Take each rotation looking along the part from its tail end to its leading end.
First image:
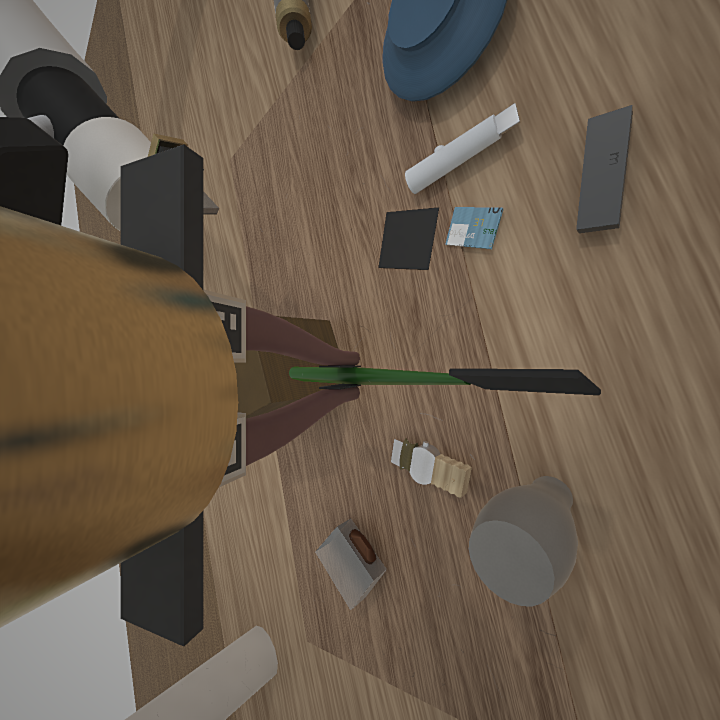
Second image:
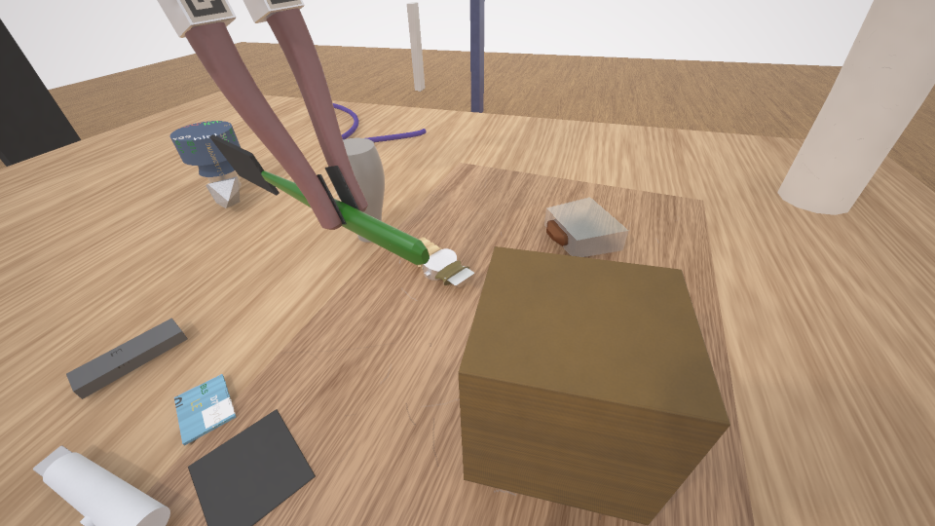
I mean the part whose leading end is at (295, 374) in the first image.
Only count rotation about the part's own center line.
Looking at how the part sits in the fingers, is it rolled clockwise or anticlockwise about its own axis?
clockwise
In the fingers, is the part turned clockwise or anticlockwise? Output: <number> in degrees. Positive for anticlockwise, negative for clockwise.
-13
